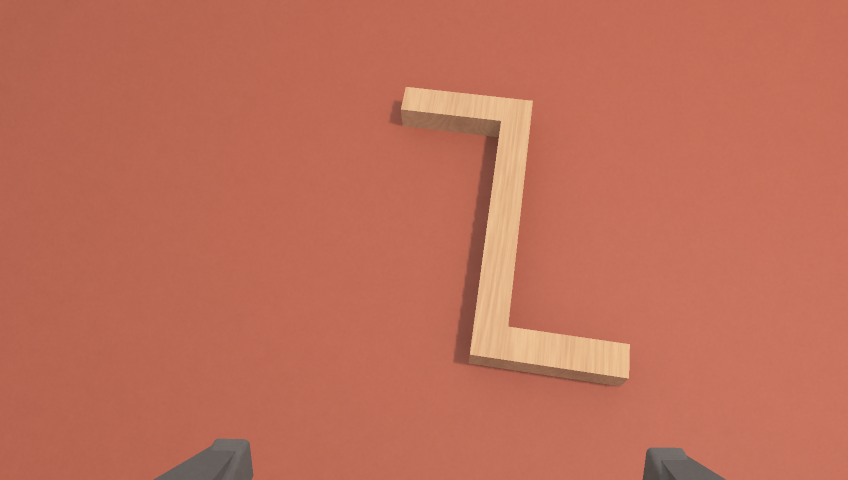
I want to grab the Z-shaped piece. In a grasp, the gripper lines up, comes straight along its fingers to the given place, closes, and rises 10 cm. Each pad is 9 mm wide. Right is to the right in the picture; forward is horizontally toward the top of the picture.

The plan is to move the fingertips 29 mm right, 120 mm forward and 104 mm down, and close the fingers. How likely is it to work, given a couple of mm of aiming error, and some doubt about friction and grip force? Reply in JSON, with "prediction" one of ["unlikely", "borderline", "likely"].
{"prediction": "likely"}

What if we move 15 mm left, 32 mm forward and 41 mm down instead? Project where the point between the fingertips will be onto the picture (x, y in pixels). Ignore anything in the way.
(398, 374)

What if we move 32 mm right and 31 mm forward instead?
(562, 341)
